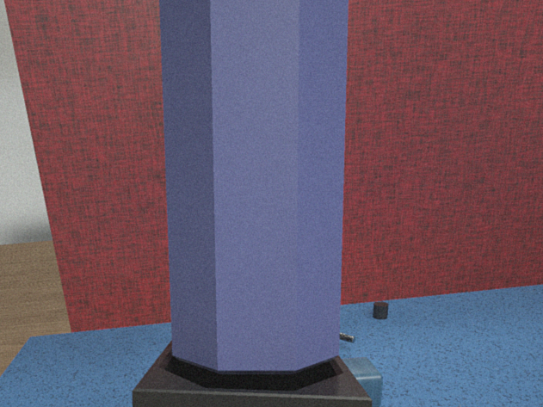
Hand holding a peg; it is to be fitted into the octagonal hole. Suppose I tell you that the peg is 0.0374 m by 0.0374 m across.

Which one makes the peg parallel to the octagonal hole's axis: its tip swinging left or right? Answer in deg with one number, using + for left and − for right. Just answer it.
1

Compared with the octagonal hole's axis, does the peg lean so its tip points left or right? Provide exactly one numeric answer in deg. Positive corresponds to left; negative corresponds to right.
-1

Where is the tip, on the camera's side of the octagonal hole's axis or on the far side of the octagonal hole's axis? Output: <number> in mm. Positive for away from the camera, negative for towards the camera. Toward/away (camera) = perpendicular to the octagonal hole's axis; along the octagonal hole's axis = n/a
3.3

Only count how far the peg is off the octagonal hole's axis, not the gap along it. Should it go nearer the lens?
Yes

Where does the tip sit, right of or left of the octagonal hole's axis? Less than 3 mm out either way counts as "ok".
ok

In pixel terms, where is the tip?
(253, 350)

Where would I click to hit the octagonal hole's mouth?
(249, 358)

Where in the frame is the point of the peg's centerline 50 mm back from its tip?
(251, 136)

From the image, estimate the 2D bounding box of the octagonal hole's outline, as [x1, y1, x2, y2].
[165, 338, 336, 388]

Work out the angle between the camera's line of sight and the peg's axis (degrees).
74°

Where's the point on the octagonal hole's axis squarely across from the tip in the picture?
(249, 354)

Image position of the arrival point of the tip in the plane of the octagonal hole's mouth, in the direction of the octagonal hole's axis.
(253, 355)

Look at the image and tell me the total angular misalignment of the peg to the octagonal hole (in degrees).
1°
